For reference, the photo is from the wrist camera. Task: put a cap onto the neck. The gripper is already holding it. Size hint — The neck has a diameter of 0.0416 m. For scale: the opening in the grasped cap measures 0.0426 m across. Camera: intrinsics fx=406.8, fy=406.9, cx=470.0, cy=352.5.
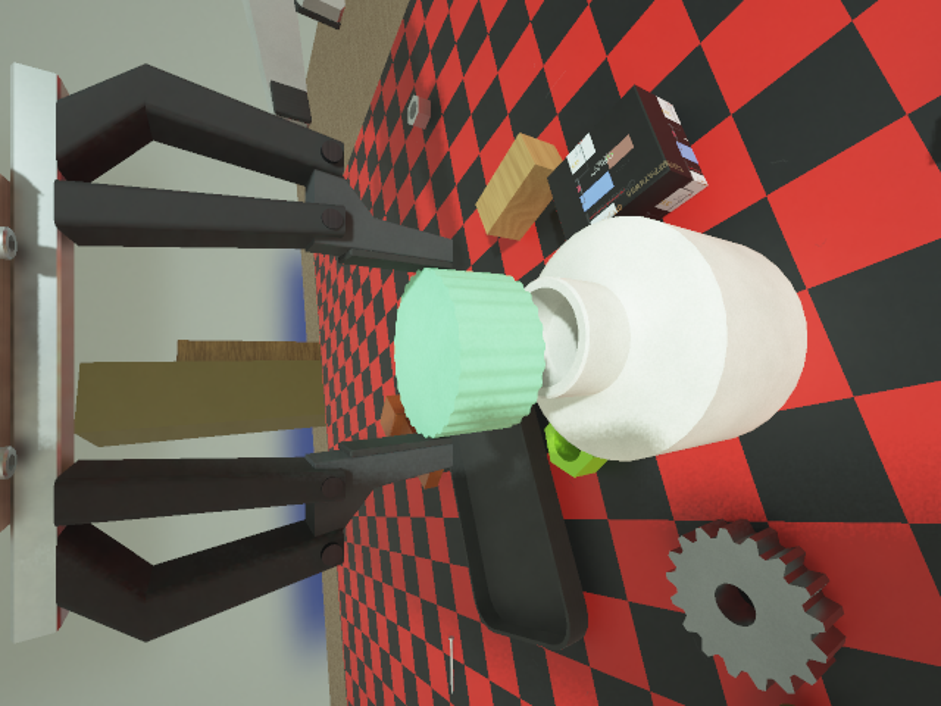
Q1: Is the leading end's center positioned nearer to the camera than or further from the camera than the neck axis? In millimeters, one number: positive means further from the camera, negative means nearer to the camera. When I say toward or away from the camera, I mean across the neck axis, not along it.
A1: -4.3

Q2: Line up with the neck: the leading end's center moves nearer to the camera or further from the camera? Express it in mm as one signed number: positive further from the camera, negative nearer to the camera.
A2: 4.3

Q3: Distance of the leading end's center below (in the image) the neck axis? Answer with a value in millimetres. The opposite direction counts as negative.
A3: 4.6

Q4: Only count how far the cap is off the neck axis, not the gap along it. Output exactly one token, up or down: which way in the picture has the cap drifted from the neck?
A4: down

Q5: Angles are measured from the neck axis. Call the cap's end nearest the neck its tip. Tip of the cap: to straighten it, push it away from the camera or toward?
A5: Away

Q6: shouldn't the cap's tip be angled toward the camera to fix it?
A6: no

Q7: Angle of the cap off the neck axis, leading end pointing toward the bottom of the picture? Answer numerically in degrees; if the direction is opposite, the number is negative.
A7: -1

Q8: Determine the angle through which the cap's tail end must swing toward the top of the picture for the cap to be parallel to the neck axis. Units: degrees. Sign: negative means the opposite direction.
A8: 1

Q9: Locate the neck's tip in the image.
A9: (540, 337)

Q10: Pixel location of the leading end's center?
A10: (496, 351)

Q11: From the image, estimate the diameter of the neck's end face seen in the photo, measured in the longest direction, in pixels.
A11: 118 px

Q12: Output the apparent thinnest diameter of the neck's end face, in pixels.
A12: 79 px

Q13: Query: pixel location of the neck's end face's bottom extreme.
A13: (539, 395)

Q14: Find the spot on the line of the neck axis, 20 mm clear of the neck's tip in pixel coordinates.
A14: (492, 336)

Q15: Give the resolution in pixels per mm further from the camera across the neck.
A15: 2.0

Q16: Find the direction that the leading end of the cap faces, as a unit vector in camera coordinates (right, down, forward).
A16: [0.87, -0.02, 0.49]

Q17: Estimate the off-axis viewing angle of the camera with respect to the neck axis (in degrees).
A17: 48°
